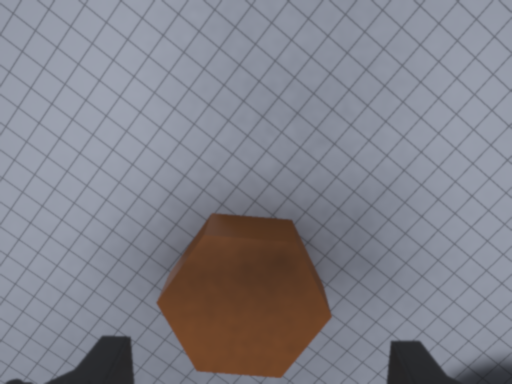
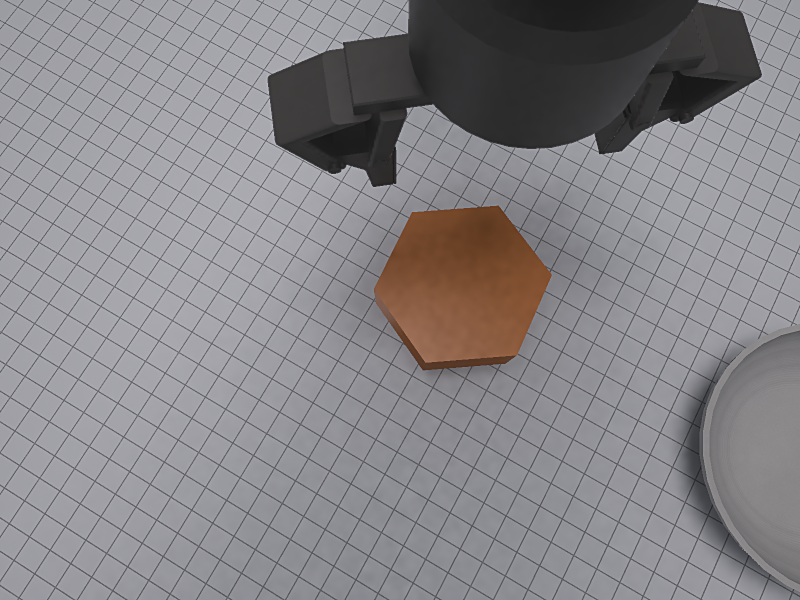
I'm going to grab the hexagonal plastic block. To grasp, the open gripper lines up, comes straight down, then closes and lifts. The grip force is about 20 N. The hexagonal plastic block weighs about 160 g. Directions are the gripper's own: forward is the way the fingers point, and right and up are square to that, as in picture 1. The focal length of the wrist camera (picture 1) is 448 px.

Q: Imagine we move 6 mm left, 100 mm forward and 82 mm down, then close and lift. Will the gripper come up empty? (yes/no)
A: yes

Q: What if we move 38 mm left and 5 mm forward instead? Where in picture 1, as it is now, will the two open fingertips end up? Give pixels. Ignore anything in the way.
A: (18, 352) and (261, 356)
